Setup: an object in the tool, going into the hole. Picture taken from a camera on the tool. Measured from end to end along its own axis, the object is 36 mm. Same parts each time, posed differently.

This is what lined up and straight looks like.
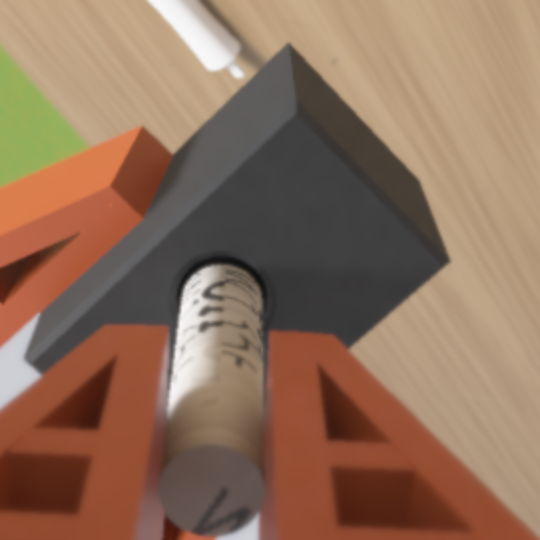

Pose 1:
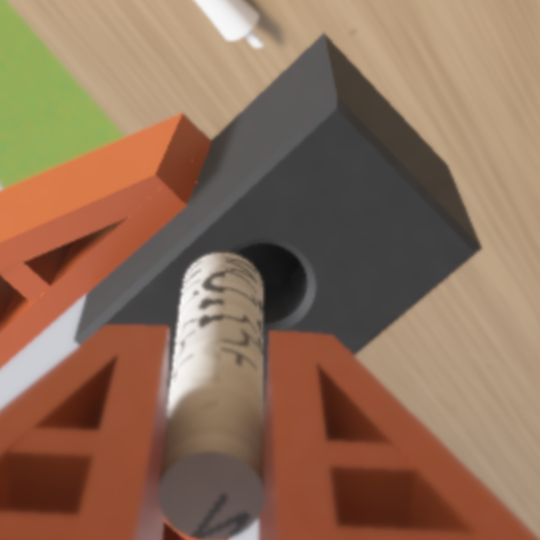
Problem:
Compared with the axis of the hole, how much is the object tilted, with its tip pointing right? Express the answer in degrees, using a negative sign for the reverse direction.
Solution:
0

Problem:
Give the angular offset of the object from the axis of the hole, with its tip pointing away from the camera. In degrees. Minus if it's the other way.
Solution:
-1

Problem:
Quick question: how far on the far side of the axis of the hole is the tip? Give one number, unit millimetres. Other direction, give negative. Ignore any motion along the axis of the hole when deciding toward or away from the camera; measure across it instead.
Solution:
-2.5

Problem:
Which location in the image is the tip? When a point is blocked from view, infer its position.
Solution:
(222, 289)

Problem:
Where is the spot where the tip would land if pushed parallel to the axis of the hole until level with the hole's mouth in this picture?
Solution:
(224, 262)

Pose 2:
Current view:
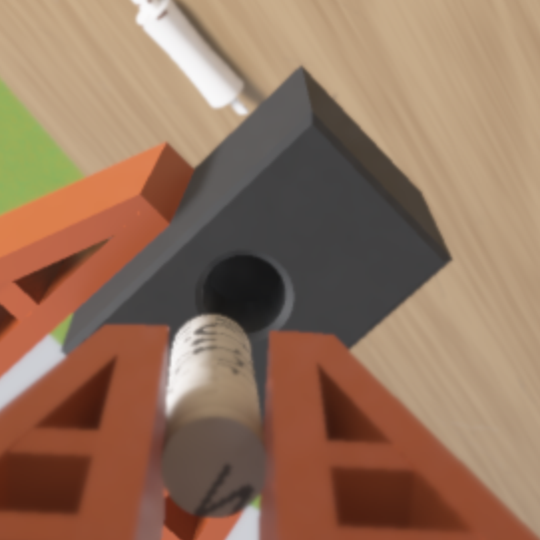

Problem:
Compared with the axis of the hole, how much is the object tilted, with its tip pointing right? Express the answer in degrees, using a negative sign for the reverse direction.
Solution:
-1

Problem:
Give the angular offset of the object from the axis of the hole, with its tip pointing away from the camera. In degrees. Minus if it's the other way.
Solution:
9

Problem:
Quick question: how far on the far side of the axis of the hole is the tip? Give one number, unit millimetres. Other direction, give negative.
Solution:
1.6

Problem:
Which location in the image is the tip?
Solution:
(211, 353)

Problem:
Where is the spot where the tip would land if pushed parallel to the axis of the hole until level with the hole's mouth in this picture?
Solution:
(214, 310)

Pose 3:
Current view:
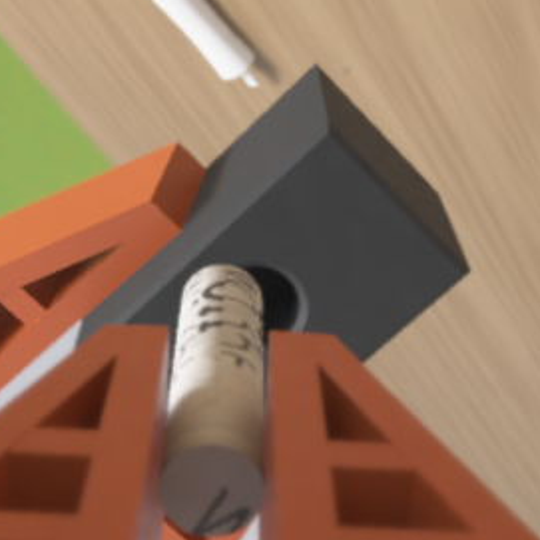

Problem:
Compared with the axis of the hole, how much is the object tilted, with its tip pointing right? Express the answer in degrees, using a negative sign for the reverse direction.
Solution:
0

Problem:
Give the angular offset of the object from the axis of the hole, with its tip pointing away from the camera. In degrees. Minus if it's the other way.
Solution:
0

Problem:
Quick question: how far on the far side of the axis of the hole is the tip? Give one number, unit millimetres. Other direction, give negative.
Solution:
-3.8

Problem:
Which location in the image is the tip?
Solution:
(222, 302)

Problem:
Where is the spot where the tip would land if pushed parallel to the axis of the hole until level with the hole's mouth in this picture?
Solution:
(223, 272)

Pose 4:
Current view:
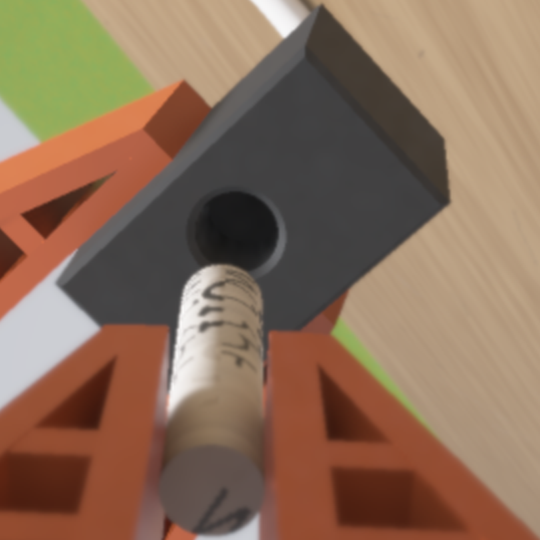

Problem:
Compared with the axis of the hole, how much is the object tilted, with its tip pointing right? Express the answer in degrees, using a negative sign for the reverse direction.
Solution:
-6

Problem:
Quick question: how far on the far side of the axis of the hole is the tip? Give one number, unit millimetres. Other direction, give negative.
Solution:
2.6

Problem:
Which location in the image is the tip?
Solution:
(222, 302)

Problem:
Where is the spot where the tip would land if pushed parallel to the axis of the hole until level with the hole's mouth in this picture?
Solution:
(236, 260)

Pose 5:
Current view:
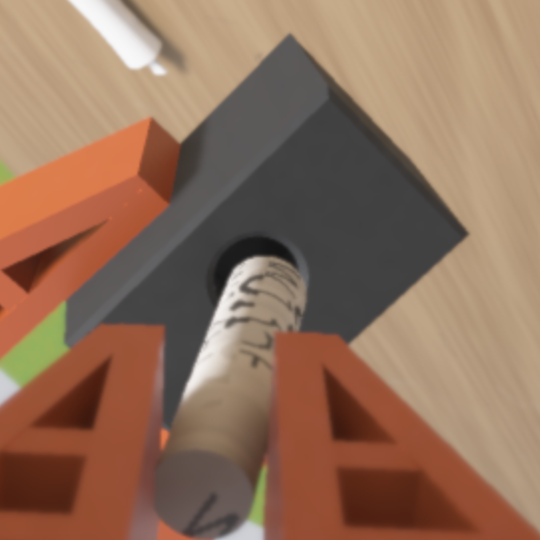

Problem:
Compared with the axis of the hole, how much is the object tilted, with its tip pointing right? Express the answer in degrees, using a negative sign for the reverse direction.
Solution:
14

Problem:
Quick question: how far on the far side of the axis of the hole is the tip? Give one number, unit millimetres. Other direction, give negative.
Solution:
-1.4

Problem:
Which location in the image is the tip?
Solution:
(266, 293)

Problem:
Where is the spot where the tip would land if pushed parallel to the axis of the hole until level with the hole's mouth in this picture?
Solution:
(257, 266)
